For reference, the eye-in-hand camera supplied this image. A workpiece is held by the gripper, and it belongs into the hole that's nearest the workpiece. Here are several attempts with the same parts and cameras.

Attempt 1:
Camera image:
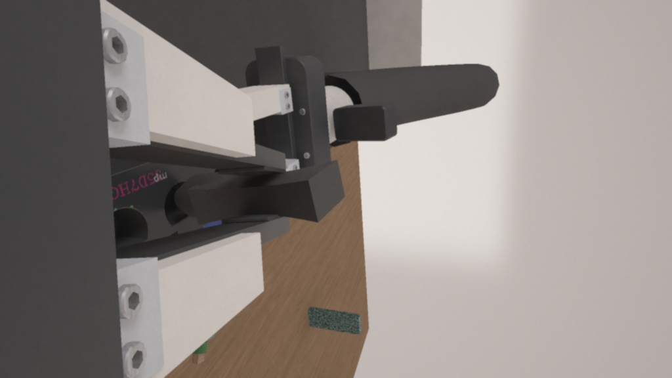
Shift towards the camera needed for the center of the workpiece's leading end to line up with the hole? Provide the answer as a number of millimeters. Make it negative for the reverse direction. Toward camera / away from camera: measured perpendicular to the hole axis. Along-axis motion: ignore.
-2

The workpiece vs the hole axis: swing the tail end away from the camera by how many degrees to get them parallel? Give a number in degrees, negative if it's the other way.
+4.8

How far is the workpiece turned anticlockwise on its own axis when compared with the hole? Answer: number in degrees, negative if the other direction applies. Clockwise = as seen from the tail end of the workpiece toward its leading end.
0.0
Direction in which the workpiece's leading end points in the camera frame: [-0.90, 0.06, 0.44]

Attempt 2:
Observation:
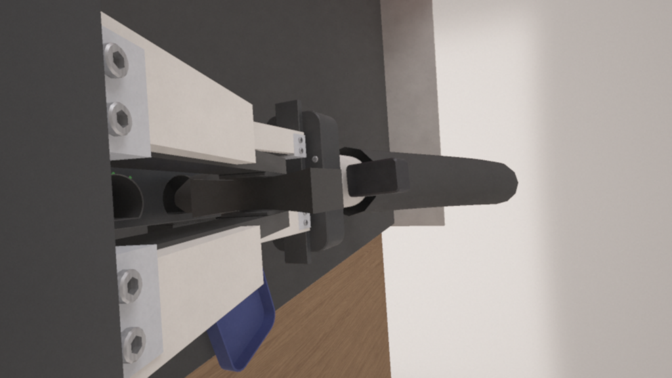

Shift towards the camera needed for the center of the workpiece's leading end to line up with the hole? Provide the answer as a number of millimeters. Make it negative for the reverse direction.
0

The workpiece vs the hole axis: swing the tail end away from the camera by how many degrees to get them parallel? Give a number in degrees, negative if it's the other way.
0.0

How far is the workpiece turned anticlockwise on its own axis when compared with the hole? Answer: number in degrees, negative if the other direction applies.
0.0
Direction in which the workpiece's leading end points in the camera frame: [-0.90, 0.06, 0.44]

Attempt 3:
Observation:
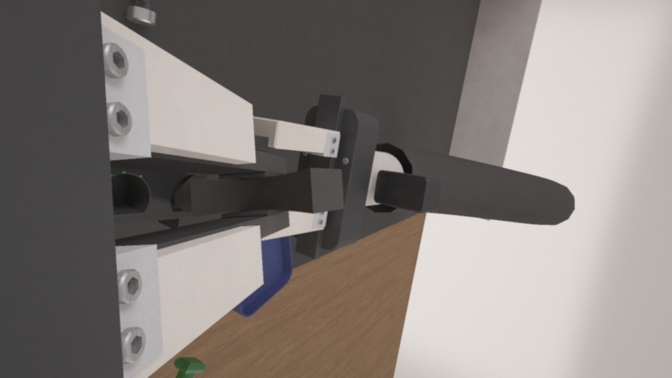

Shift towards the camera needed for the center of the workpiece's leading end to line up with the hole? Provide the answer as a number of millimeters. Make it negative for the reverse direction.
-6

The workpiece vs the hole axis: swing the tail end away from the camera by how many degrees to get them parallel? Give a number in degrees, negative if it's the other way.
-2.9

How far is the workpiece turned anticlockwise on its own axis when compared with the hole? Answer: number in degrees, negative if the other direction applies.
-0.2
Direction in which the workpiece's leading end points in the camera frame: [-0.90, 0.06, 0.44]

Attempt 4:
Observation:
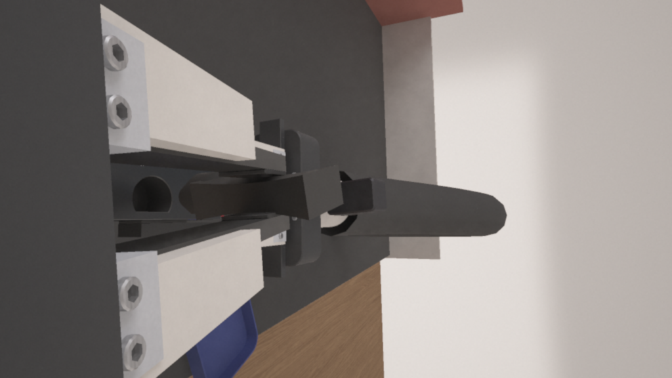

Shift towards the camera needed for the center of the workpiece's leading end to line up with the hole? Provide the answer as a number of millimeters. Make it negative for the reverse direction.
+3

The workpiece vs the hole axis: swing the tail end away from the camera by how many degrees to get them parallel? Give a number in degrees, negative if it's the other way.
+3.8

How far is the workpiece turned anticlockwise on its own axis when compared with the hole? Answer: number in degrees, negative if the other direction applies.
+14.9
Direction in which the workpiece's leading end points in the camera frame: [-0.87, 0.04, 0.50]

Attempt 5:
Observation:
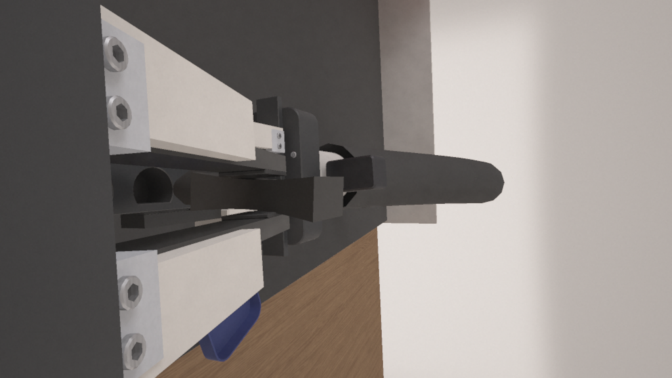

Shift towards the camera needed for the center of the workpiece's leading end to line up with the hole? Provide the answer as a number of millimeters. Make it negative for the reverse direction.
0

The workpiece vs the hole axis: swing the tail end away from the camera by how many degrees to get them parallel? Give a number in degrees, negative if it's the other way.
-0.7

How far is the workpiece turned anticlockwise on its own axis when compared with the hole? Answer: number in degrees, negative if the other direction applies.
0.0
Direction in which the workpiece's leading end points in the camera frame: [-0.91, -0.05, 0.42]

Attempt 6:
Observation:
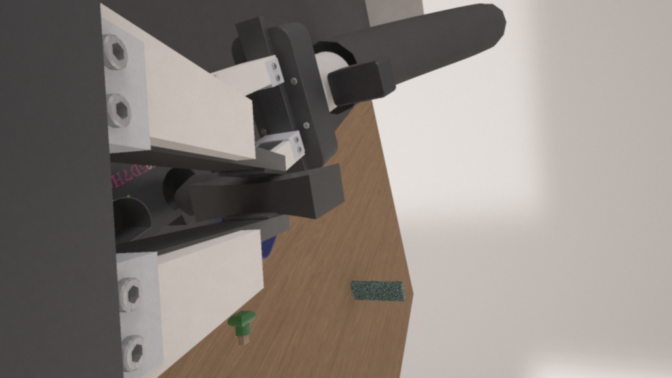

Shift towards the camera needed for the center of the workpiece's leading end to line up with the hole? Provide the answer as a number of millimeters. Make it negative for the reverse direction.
-2

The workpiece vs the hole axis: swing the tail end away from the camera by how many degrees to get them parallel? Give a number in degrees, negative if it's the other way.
0.0

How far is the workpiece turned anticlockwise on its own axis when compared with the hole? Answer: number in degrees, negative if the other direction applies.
-14.2
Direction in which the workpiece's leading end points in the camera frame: [-0.90, 0.06, 0.44]

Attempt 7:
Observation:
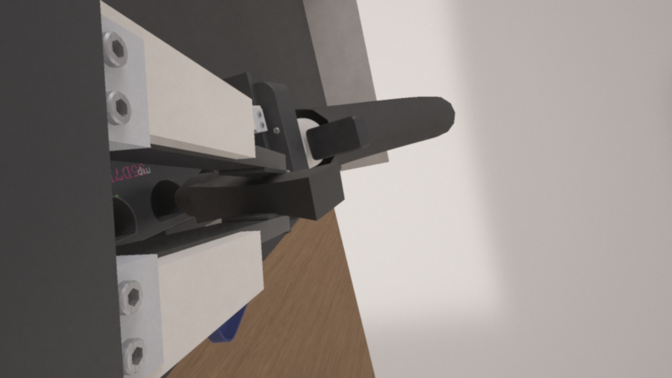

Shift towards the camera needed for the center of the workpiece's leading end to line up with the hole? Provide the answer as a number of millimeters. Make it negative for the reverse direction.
+5

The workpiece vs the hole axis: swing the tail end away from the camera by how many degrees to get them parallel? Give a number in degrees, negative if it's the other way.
+8.4

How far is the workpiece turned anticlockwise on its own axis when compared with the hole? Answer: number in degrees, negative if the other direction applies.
+2.1
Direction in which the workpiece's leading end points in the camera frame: [-0.90, 0.06, 0.44]

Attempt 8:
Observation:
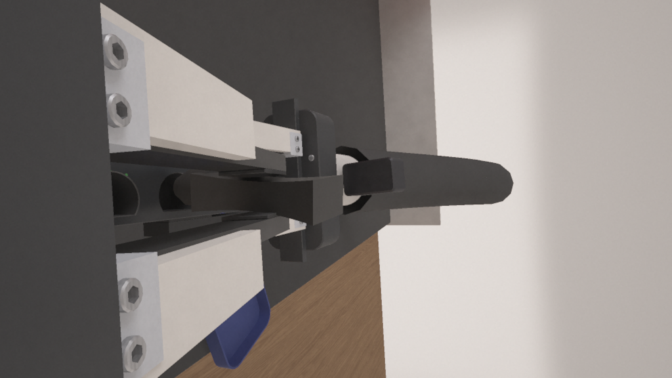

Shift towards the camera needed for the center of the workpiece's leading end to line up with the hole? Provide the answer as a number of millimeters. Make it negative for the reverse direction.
0

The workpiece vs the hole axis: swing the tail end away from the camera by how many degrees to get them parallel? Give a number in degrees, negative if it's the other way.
-0.3

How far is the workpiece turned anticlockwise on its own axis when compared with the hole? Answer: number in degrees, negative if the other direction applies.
+4.7
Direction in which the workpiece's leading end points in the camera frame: [-0.90, -0.06, 0.42]
